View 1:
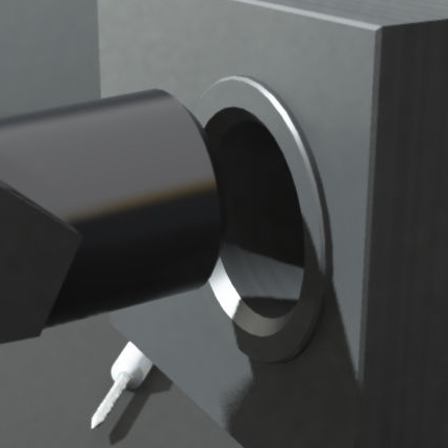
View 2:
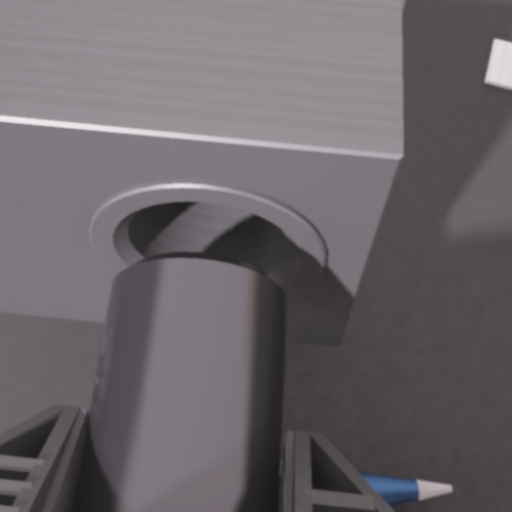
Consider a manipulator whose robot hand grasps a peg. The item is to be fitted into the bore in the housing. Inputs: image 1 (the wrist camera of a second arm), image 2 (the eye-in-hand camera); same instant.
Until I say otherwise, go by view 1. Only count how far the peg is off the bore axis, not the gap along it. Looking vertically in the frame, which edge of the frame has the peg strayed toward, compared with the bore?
The top edge
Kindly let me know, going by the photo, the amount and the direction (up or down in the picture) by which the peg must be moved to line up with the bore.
Down, 6 mm
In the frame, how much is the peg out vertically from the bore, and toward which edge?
6 mm, toward the top edge
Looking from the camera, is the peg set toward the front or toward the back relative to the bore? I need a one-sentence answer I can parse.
It is set toward the front.
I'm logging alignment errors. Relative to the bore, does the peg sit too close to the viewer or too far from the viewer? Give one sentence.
It sits too close to the viewer.
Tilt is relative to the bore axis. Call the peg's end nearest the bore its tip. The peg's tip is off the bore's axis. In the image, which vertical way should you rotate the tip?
Down
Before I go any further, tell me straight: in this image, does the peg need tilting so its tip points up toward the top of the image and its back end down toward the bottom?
No
